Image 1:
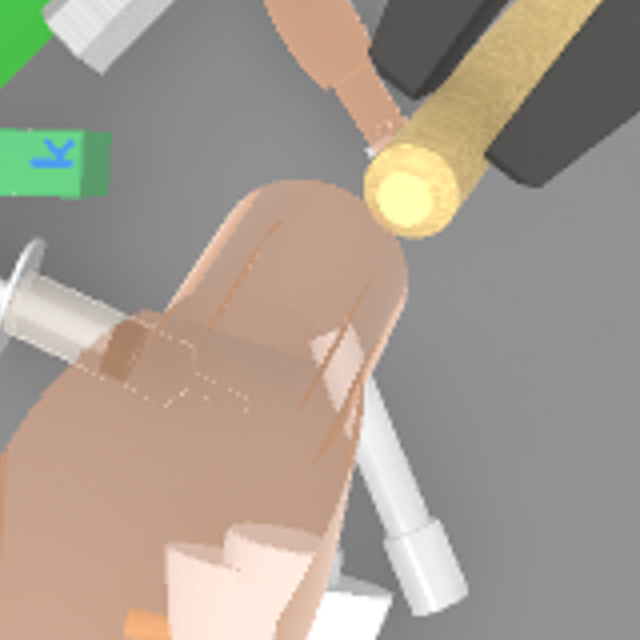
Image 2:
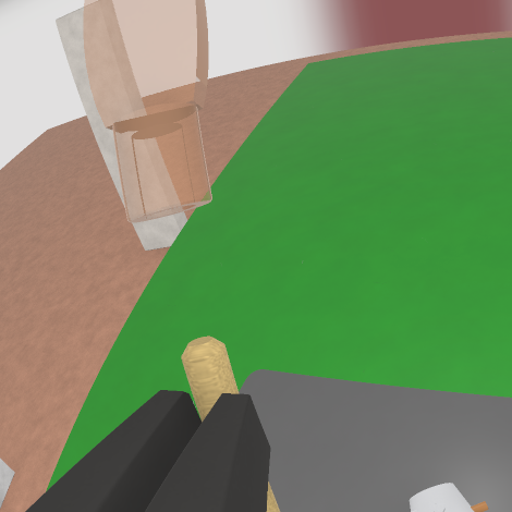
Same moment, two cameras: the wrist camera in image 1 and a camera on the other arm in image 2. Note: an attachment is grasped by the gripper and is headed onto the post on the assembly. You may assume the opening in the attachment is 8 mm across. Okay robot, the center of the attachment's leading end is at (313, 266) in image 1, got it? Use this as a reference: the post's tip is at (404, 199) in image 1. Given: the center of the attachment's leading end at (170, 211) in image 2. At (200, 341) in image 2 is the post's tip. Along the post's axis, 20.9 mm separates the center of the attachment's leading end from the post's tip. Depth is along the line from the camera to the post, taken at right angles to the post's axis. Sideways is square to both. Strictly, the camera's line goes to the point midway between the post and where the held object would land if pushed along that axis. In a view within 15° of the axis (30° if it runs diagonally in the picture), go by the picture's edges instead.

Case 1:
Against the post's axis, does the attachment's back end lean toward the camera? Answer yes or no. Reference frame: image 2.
no

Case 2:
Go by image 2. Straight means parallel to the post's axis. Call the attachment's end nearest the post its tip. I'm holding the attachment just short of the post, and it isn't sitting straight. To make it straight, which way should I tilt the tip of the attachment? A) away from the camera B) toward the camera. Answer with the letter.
A

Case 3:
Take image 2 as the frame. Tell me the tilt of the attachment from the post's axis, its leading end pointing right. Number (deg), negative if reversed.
1

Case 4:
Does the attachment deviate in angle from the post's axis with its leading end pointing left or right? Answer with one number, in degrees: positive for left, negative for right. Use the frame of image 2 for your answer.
-1

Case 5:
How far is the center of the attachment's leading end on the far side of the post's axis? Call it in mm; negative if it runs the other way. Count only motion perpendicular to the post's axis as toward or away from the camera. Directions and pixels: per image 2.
-3.3

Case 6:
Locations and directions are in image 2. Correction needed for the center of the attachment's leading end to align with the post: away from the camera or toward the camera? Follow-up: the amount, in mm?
away, 3.3 mm

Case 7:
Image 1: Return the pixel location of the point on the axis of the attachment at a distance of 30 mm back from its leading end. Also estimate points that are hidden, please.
(159, 541)

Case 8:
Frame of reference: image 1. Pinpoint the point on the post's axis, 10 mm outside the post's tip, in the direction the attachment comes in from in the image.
(365, 249)

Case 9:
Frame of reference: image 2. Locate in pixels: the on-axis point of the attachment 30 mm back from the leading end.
(145, 21)

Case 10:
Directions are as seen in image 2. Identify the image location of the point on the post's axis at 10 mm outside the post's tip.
(184, 280)

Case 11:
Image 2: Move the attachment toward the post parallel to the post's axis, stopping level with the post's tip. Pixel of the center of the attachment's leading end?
(201, 346)

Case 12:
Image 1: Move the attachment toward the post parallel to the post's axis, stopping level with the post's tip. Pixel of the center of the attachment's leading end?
(402, 159)

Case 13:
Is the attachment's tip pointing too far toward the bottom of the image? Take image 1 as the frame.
No

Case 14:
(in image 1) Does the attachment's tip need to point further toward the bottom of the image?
Yes
